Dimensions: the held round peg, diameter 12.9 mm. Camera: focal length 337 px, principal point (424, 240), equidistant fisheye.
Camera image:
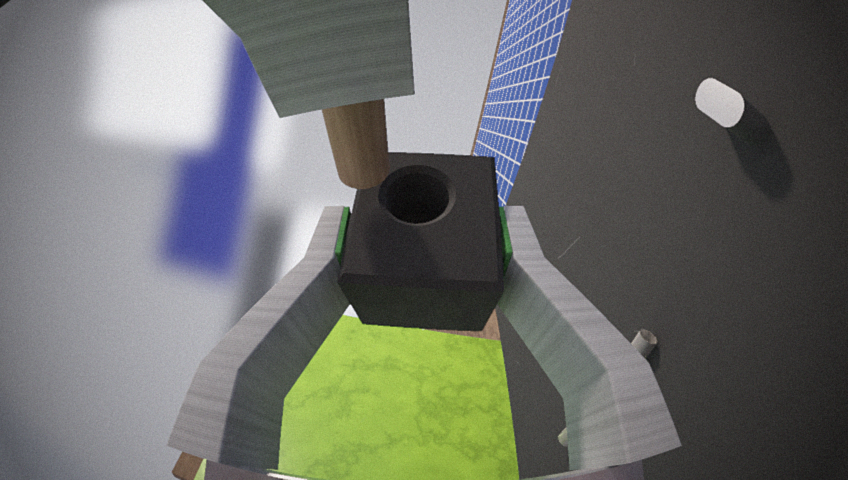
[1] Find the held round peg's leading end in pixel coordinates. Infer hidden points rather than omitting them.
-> (364, 171)

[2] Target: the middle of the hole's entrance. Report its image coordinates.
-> (416, 193)

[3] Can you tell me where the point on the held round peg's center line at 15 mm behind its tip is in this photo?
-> (356, 125)

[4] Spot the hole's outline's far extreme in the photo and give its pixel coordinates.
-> (412, 169)

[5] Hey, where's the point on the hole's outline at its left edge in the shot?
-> (384, 197)

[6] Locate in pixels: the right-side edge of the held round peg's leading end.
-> (385, 169)

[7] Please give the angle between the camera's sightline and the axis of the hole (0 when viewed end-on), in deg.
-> 39°

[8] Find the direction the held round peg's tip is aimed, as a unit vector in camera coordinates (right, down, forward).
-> [-0.02, 0.51, 0.86]

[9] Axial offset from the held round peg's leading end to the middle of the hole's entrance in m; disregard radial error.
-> 0.0035 m

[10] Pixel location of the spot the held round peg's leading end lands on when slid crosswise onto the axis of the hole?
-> (416, 184)

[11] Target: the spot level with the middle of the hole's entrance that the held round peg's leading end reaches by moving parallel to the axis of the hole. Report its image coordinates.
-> (366, 180)

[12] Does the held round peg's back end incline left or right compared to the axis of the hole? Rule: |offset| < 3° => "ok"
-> ok

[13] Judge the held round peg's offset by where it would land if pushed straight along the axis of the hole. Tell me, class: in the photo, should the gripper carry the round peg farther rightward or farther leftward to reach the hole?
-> It should carry it farther rightward.

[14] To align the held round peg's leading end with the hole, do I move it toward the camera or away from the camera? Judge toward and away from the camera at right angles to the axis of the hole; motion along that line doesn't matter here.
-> toward

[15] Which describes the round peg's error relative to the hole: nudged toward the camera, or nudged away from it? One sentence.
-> It's nudged away from the camera.
